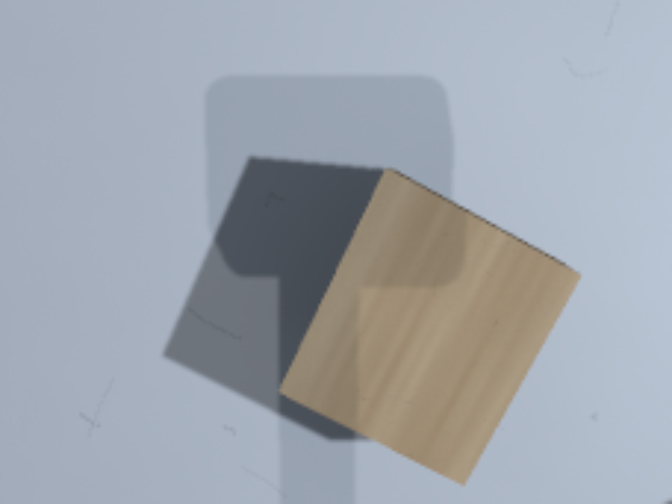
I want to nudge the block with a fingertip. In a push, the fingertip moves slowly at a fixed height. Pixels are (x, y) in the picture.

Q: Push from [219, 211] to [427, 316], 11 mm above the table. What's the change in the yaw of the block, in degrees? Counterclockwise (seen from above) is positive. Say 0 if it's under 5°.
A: 0
